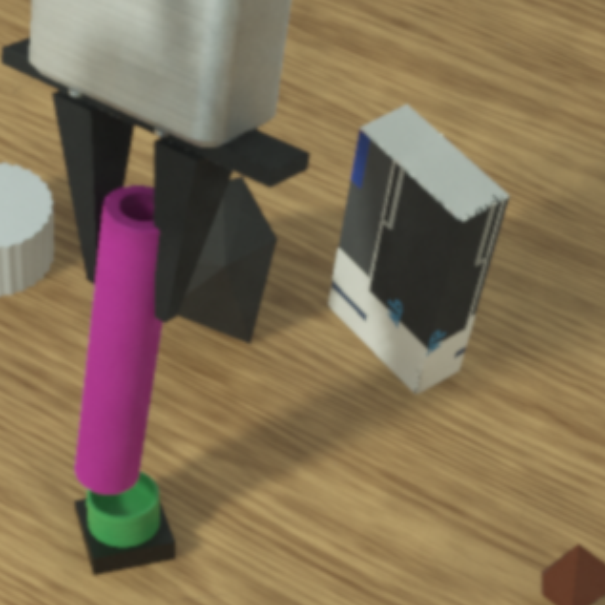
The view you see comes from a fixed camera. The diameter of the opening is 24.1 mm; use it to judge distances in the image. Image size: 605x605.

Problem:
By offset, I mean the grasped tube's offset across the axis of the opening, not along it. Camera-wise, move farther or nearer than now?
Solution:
Farther
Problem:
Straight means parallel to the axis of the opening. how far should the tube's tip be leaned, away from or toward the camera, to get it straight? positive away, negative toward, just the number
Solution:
-3.2°
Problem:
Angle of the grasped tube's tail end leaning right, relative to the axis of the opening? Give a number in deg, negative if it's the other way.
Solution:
7.4
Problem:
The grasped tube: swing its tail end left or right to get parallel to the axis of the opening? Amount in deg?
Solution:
Left, 7.4°
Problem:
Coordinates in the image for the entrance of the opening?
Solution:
(122,493)
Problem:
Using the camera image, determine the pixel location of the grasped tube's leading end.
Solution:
(107,470)
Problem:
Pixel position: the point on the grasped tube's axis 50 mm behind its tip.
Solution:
(120,368)
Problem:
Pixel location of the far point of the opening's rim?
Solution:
(121,470)
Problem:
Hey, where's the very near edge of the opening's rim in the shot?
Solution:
(124,516)
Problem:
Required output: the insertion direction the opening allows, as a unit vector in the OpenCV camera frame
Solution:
[0.06, 0.71, 0.71]
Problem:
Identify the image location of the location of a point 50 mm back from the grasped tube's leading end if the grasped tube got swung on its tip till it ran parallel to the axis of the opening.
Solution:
(100,363)
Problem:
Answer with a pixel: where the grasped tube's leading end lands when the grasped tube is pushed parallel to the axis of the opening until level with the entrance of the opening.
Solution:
(108,498)
